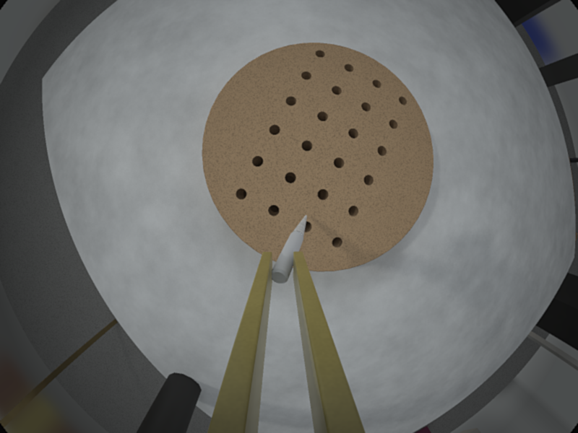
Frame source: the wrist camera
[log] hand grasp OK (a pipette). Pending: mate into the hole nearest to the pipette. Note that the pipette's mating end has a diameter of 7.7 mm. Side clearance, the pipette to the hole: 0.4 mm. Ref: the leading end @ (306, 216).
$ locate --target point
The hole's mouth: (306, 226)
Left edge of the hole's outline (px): (300, 226)
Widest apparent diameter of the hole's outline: 11 px
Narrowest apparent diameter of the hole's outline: 11 px
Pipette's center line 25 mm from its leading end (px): (299, 230)
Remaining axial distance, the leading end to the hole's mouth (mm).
Unclear from nearly end-on: about 0 to 14 mm. A side view would help.
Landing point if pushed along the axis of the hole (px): (305, 215)
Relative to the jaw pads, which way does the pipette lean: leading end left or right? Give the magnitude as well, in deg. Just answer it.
15.0 degrees right
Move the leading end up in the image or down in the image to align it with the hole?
Down
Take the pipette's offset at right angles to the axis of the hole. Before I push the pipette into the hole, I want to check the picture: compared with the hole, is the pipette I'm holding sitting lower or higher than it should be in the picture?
higher
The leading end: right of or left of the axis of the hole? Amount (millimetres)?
0.8 mm left
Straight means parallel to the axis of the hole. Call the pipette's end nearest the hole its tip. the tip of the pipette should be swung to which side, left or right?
left
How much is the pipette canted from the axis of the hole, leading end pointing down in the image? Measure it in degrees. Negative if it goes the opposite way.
-15.7
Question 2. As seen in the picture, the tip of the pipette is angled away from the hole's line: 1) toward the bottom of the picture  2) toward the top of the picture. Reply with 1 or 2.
2
